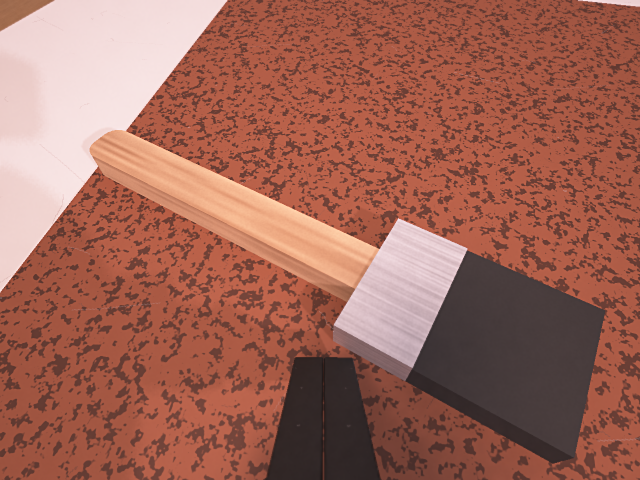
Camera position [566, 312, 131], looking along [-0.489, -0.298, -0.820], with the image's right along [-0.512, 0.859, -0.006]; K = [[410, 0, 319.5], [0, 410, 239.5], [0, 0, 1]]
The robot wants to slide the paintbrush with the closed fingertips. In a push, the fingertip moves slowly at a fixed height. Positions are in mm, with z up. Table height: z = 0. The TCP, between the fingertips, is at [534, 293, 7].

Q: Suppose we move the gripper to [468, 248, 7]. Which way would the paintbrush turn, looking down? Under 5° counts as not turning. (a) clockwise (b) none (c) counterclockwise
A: a

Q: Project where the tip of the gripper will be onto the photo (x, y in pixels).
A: [309, 178]
